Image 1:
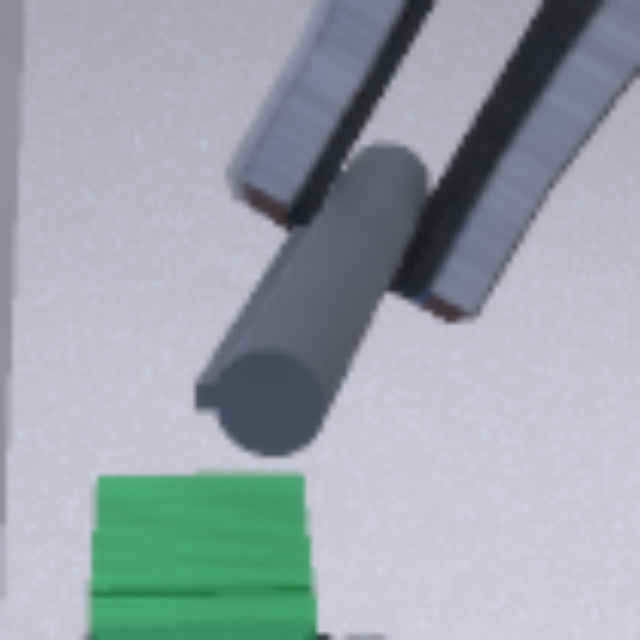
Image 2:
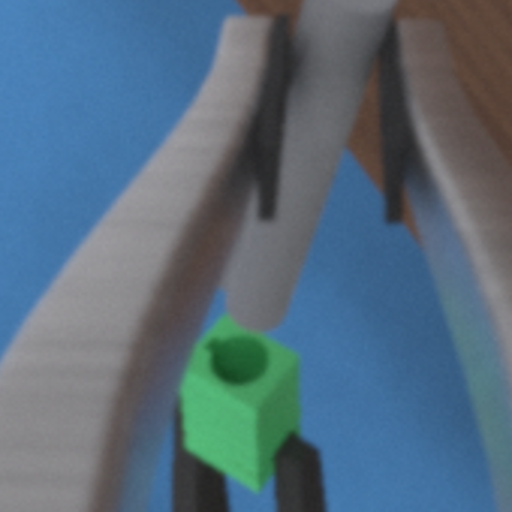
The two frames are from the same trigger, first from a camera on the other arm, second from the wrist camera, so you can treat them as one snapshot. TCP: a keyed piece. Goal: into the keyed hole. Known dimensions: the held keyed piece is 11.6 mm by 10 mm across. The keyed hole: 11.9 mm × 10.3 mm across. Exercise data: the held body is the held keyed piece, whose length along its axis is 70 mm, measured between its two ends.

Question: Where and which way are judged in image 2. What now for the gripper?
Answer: Swing the keyed piece's tail end 12 deg left and 5 deg away from the camera, pivoting on its leading end. Shift the keyed piece 3.1 mm left and 6.0 mm away from the camera. Then guide it straight in.
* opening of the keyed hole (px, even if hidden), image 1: (201, 547)
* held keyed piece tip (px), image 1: (269, 404)
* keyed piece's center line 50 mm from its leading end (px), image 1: (359, 237)
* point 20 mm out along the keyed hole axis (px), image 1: (199, 439)
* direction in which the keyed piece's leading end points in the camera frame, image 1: [-0.21, 0.43, -0.88]
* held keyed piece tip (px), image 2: (256, 305)
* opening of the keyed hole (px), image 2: (239, 359)
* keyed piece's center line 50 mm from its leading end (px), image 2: (326, 90)
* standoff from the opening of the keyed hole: 21.1 mm
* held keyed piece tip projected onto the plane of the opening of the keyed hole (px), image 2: (259, 388)
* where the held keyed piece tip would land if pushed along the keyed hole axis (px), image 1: (278, 515)
